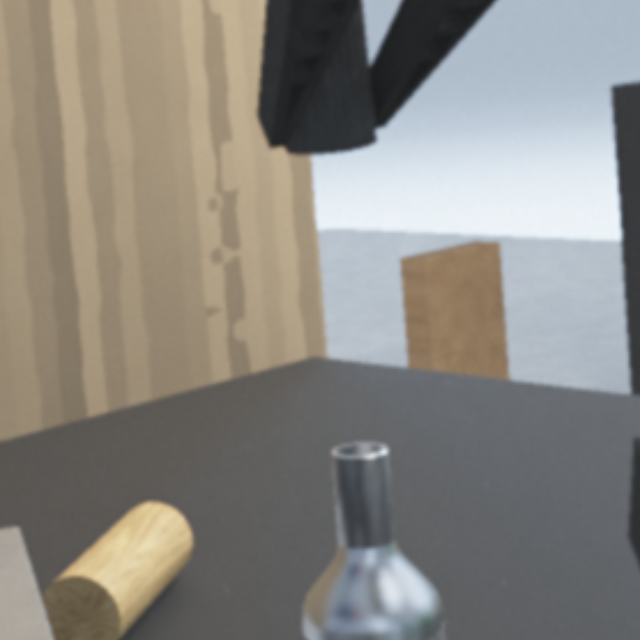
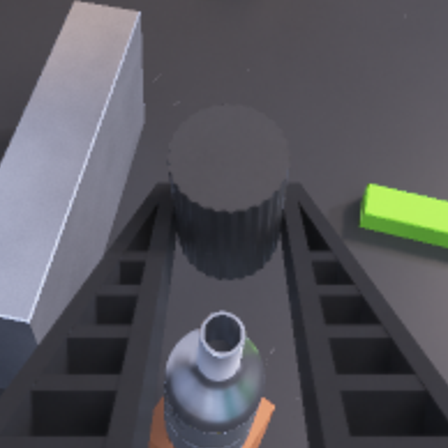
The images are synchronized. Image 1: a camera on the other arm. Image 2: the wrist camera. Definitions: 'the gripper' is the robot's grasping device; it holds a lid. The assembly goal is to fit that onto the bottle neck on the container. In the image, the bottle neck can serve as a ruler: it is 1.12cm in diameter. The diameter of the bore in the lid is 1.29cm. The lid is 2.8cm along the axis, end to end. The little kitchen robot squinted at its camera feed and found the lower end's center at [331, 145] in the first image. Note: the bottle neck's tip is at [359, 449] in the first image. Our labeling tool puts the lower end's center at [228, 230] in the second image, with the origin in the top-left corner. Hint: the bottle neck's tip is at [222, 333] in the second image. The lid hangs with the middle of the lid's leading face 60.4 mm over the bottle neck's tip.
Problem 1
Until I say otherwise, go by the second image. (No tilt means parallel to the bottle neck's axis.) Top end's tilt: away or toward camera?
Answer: toward

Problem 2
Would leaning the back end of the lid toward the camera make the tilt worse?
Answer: Yes

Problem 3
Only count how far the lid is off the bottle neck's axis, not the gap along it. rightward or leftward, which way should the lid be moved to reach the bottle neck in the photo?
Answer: rightward

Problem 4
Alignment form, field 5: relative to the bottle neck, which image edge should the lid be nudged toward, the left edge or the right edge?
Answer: Right edge

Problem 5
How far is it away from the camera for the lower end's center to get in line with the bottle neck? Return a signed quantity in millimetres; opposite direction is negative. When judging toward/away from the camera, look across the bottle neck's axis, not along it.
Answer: 4.5

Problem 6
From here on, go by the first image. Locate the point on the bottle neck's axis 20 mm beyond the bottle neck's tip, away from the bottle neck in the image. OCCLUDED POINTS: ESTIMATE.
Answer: [351, 349]

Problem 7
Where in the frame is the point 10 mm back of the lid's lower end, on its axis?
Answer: [325, 94]

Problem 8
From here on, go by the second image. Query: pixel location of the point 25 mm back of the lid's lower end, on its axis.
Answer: [228, 163]

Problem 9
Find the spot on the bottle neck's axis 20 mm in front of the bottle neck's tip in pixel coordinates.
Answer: [228, 300]

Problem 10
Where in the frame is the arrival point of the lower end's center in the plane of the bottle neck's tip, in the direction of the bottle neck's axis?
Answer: [211, 350]

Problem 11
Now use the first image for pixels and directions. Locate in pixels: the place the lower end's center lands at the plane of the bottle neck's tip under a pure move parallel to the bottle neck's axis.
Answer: [355, 456]

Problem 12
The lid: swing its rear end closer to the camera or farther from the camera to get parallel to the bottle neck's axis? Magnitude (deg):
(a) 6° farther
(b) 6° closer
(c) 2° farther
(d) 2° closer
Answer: a

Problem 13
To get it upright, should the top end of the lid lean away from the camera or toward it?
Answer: away

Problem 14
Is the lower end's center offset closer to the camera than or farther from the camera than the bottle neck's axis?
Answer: Closer

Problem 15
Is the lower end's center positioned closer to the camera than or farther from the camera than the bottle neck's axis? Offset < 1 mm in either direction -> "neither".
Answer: Closer
